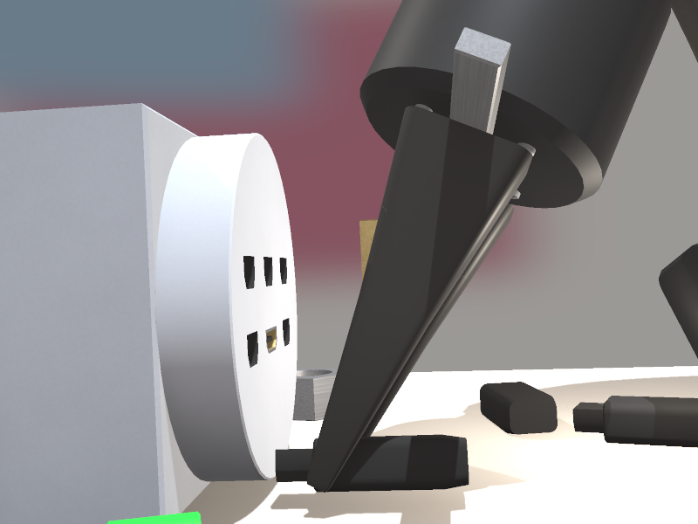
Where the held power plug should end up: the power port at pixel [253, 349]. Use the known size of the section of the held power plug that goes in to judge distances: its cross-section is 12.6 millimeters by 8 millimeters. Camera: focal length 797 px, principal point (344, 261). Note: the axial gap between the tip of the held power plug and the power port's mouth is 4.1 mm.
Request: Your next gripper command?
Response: Twist the held power plug 14 degrees counterclockwise, as seen from its rear end. Shift the held power plug 29.4 mm toward the top of the picture and 11.8 mm to the near side. Then slide it straight in.

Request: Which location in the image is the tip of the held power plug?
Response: (279, 465)

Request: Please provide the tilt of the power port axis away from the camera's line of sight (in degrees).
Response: 78 degrees

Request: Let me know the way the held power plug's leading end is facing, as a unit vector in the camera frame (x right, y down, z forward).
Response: [-0.99, 0.05, 0.09]

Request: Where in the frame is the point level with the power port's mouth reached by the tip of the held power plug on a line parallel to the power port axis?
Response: (263, 466)
